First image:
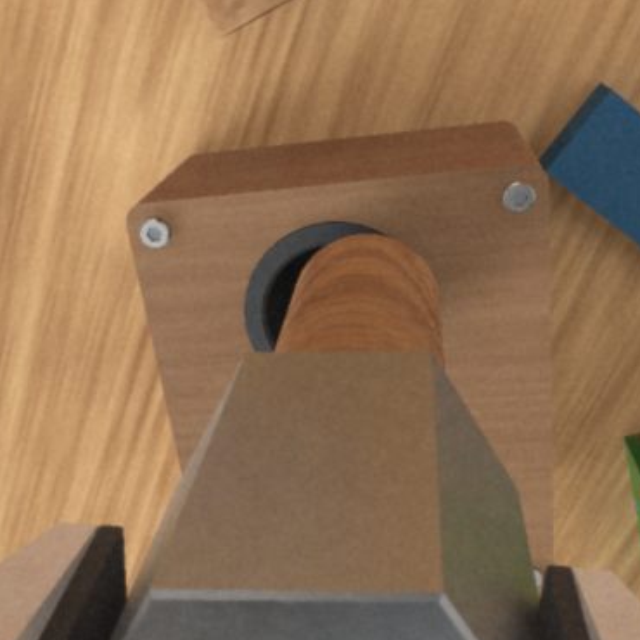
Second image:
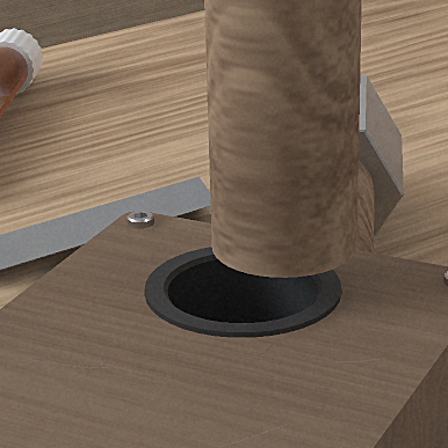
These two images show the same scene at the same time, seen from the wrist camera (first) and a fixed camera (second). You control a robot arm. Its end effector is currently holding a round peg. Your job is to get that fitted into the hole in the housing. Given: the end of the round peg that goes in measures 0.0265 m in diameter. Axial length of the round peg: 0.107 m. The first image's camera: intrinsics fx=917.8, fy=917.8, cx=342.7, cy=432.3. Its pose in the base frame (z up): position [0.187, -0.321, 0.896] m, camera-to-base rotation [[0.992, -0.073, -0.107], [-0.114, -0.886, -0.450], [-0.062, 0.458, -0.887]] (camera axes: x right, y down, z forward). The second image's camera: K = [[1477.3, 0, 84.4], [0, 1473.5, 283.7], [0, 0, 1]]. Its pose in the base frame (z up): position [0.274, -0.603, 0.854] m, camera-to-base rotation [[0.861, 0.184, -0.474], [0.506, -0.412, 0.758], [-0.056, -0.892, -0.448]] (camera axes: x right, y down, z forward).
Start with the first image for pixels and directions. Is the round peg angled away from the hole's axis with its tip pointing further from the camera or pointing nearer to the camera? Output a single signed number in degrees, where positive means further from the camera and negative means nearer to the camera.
-1
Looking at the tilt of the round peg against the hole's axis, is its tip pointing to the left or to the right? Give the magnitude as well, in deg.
0°
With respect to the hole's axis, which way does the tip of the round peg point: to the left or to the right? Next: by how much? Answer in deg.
0°
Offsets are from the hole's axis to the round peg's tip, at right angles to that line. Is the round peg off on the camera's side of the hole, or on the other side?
the camera's side
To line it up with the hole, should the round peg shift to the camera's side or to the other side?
the other side
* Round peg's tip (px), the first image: (366, 305)
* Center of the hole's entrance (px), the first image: (337, 316)
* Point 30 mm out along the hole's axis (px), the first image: (325, 380)
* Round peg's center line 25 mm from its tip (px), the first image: (360, 360)
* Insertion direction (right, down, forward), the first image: [0.06, -0.46, 0.89]
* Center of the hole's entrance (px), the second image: (242, 285)
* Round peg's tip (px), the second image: (284, 244)
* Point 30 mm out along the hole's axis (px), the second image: (241, 135)
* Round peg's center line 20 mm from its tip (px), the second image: (283, 143)
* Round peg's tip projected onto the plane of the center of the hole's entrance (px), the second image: (283, 282)
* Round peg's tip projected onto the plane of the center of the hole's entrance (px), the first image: (368, 291)
